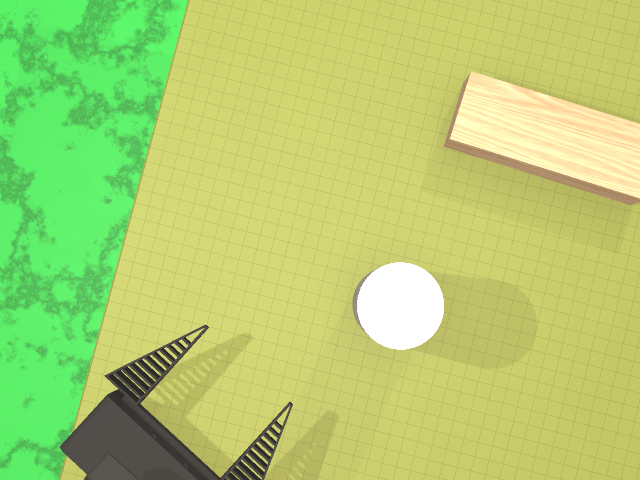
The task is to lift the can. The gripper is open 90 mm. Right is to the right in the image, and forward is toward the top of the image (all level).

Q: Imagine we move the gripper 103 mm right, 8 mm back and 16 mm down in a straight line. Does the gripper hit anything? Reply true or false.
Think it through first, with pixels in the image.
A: Path of the gripper's tip: (248, 364) to (373, 373)
Height above the table: 62 mm to 46 mm
Nothing is in the way.
Answer: false
